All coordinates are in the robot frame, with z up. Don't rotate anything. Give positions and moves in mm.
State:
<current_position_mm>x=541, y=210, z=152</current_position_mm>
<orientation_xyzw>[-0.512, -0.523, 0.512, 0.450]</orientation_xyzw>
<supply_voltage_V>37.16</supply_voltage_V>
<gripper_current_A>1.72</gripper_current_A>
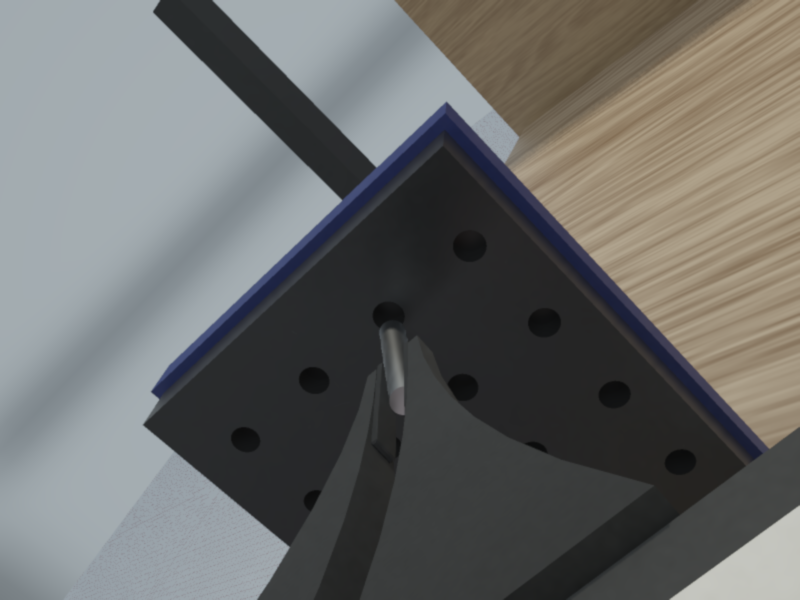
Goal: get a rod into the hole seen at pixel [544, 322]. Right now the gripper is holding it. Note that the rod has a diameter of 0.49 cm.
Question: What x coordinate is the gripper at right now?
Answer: 541 mm

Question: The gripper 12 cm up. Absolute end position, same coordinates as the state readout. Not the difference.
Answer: x=541, y=210, z=272

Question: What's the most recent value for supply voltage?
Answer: 37.16 V
